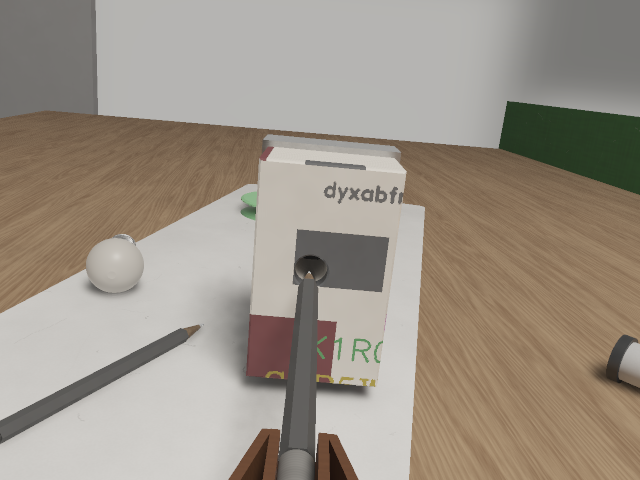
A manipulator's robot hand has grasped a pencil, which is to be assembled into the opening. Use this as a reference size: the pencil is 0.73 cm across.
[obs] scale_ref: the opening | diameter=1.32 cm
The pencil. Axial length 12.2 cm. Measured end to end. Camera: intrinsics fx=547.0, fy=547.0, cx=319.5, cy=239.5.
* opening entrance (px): (310, 272)
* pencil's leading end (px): (309, 272)
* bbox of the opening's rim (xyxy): [294, 256, 327, 287]
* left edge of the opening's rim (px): (294, 271)
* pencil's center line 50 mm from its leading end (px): (305, 328)
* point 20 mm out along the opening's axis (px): (309, 291)
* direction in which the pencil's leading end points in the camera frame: [0.00, -0.28, 0.96]
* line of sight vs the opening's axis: 20°
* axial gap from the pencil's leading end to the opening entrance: 1.7 mm
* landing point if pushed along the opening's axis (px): (309, 270)

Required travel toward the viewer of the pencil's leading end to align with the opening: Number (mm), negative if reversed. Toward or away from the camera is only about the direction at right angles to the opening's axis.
-0.5

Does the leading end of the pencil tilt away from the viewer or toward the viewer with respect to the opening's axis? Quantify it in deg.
0°
